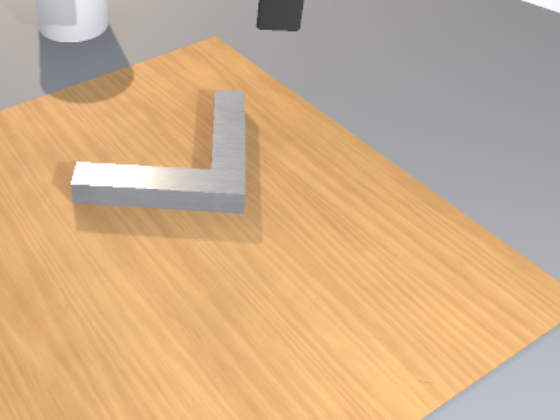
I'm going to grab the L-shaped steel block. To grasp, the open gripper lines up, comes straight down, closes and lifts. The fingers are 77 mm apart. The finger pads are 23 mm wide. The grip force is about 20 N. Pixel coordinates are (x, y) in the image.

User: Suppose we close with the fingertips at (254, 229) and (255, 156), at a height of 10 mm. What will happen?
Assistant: A finger hits the L-shaped steel block on the way in.
